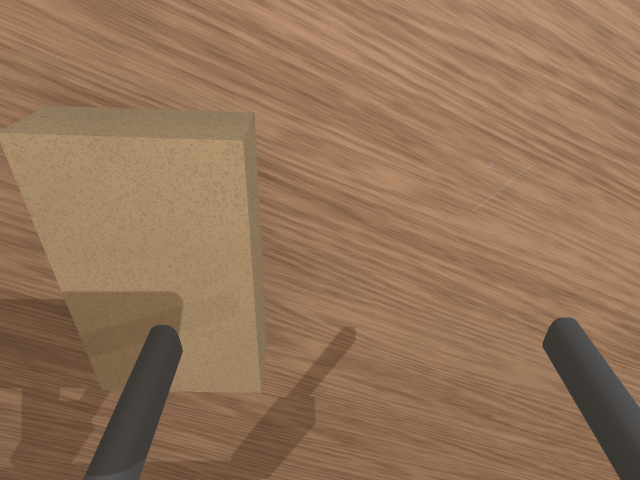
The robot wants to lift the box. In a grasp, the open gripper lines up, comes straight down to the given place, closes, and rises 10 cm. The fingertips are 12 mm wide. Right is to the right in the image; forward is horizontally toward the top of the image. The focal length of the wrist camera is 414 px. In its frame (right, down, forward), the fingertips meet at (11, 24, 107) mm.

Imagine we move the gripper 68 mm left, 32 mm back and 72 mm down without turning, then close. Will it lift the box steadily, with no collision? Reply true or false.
true

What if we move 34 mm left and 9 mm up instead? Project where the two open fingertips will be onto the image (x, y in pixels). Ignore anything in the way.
(28, 366) and (417, 359)

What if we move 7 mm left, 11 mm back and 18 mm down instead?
(182, 318) and (482, 313)

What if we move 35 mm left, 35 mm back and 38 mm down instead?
(133, 326) and (377, 322)

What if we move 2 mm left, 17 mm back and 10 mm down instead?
(195, 353) and (505, 348)
